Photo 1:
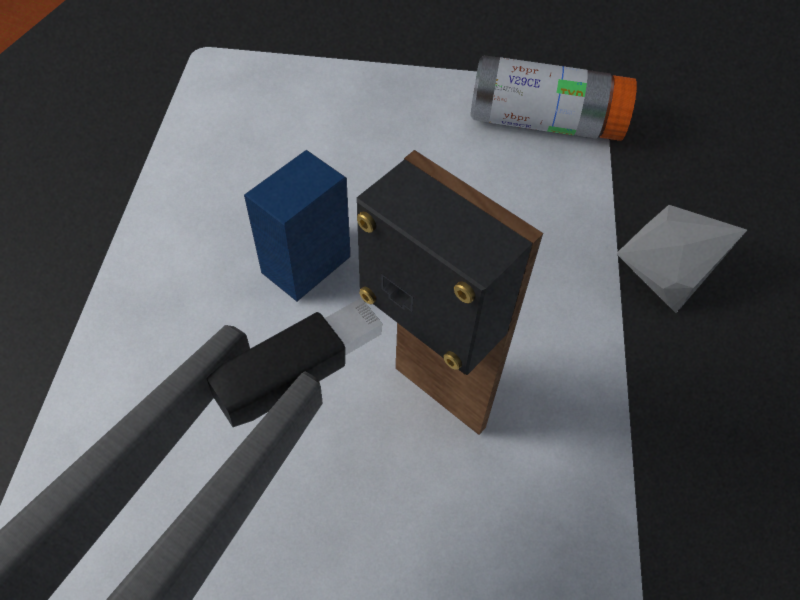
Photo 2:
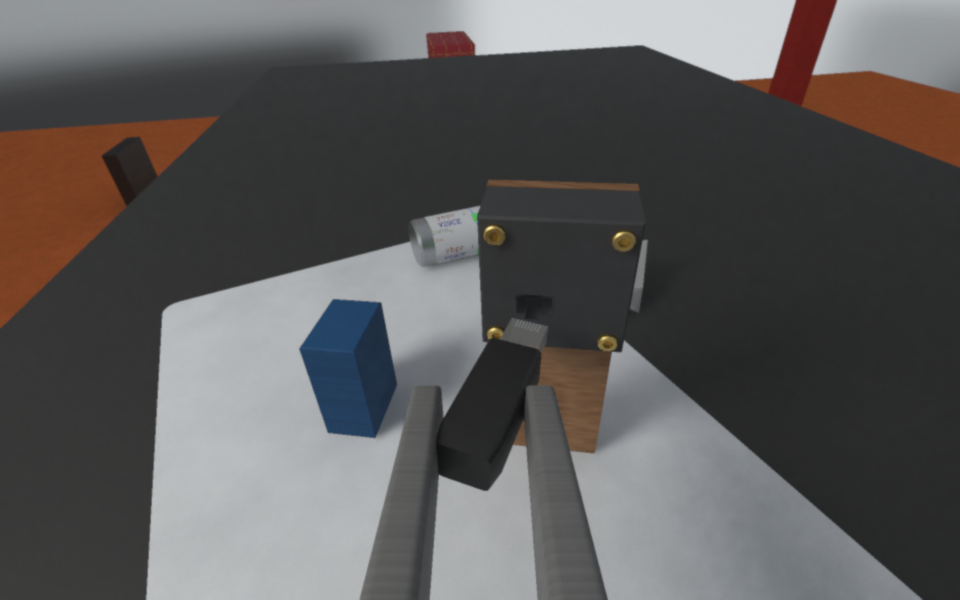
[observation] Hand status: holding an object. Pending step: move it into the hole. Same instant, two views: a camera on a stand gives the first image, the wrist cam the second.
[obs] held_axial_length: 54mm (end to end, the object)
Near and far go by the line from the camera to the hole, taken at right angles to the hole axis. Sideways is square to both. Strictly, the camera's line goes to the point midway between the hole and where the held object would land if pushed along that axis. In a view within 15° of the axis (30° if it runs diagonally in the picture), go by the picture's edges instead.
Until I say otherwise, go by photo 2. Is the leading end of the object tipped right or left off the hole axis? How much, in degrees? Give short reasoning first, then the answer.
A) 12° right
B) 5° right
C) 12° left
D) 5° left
Leading end at [529, 329]
50 mm back along its center line: [468, 454]
If it were straight, that would be at [512, 466]
The difference has a component of 45.9 px left
At about 4.3 px/mm, that's 45.9 / 4.3 = 10.7 mm
Its back end leans asin(10.7 / 50) = 12° that way, so its leading end points right
So: A
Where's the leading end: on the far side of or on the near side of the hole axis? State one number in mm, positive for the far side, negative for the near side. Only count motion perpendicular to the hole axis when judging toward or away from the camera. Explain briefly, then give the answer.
Photo 2: leading end at [529, 329], hole at [533, 305]
Photo 1: leading end at [371, 315], hole at [396, 292]
Let g be the gap along the axis, d the offset away from photo 2's camera, and s the offset to the right in photo 2
s ≈ -0.4 mm
In photo 2 it looks 7.7 mm out along the axis: 0.6 g + 0.8 d = 7.7
In photo 1 it looks 10.8 mm out along the axis: 0.9 g + 0.41 d - 0.15 s = 10.8
Solving: g = 11.5 mm, d = 1.0 mm
So: 1.0
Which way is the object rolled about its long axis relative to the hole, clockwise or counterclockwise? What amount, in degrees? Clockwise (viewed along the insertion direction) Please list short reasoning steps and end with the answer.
Across its leading end, its midline runs from [511, 325] to [547, 334]
Matched to the hole, that would run from [511, 326] to [547, 333]
So it's rolled about 2° clockwise
So: 2° clockwise
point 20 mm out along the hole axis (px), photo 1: [354, 331]
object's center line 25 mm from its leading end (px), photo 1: [304, 354]
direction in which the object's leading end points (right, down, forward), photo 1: [0.81, -0.46, 0.37]
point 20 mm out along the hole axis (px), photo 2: [528, 345]
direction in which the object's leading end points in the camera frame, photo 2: [0.36, -0.54, 0.76]
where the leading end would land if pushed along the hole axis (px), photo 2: [531, 308]
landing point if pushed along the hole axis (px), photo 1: [395, 293]
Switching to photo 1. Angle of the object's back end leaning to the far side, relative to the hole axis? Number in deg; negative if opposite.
4
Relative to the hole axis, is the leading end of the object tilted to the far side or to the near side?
near side
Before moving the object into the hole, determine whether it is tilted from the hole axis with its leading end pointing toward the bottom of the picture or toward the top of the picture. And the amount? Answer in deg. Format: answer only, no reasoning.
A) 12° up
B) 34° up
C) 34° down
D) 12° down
D
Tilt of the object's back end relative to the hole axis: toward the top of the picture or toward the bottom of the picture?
up
